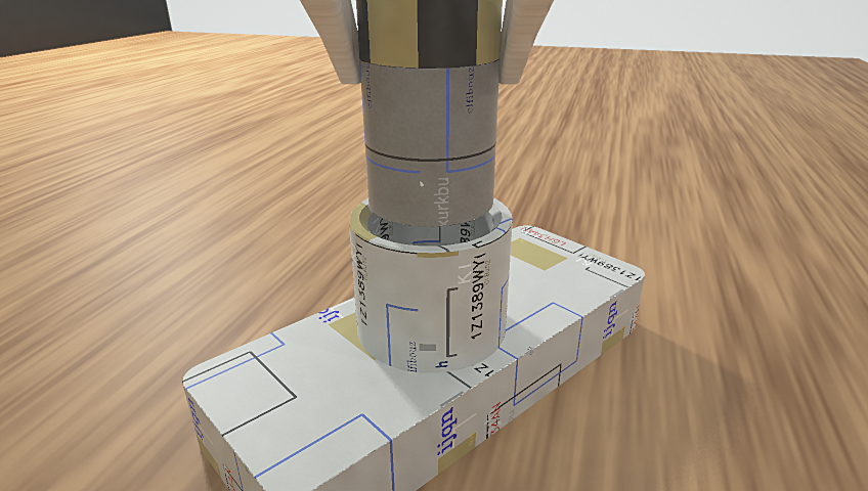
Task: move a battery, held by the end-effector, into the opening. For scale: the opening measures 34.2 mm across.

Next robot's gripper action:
It's lined up and straight, so push it straight in.
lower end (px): x=431, y=201
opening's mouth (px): x=430, y=214
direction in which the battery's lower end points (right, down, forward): [0.00, 0.89, 0.46]
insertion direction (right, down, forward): [0.00, 0.89, 0.46]
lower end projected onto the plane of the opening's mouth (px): x=431, y=214
